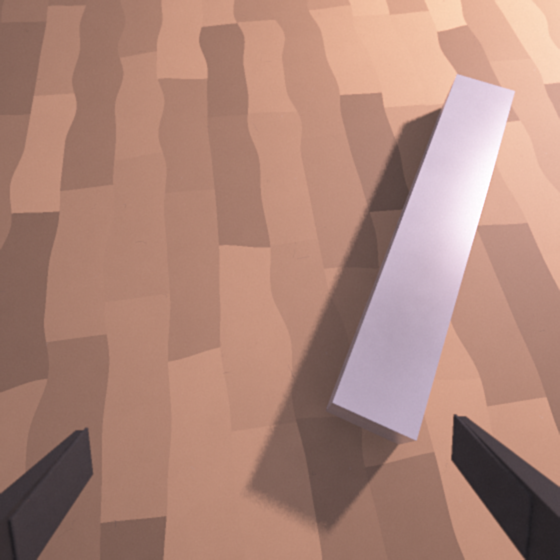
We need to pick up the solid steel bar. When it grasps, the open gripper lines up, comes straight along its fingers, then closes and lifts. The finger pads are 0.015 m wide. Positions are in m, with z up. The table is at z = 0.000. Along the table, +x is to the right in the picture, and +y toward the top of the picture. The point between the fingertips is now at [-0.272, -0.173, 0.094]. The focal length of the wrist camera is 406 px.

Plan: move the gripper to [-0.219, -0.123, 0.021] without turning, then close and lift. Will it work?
No.

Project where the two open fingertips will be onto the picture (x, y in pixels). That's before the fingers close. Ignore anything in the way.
[273, 352] and [481, 345]
